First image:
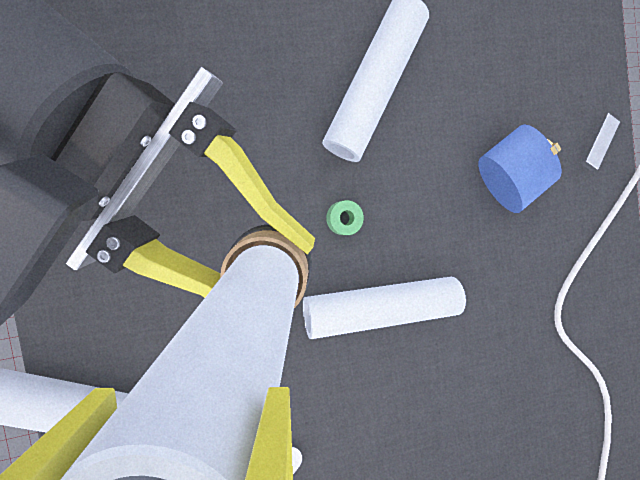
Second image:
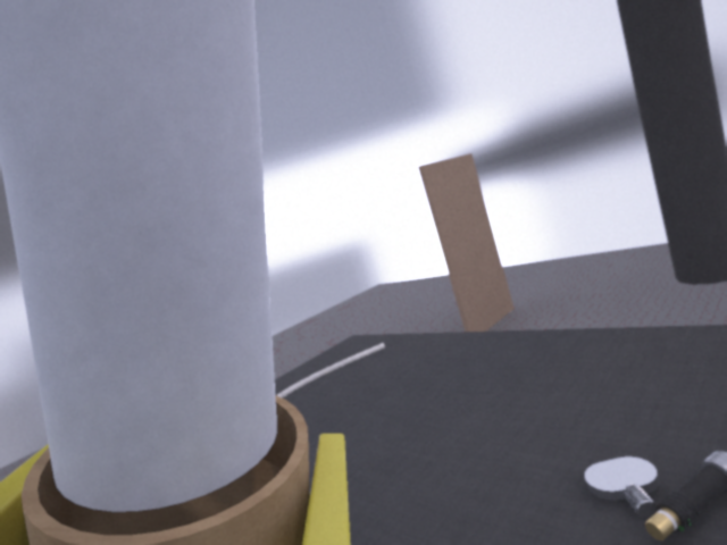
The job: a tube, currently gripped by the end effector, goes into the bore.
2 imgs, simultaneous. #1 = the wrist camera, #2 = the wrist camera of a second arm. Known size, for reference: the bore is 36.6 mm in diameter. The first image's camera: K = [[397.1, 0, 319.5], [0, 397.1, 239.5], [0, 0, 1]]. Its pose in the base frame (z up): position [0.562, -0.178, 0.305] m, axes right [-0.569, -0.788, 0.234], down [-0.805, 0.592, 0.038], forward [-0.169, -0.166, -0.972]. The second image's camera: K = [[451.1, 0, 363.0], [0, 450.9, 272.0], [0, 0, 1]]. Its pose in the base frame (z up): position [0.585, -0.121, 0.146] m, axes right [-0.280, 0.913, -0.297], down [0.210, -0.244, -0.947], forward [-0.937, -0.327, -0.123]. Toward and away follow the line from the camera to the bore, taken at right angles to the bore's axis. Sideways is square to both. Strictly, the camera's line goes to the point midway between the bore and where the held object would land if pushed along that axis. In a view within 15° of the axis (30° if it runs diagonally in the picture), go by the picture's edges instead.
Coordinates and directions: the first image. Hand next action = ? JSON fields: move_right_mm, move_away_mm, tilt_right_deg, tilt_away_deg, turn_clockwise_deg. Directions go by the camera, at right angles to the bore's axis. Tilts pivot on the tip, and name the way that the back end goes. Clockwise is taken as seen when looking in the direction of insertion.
{"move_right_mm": -0.3, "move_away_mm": 0.7, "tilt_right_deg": -1, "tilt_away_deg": 0, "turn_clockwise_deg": 0}
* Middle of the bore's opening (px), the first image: (263, 279)
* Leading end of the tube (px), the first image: (264, 278)
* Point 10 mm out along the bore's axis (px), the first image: (259, 286)
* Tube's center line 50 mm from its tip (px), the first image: (243, 325)
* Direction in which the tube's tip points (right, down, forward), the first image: [0.01, -0.22, 0.98]
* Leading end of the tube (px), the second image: (174, 438)
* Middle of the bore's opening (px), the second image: (179, 444)
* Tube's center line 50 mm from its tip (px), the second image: (139, 103)
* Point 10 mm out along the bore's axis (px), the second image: (174, 385)
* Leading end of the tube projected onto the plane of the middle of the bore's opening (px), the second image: (175, 443)
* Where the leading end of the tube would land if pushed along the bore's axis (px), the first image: (264, 278)
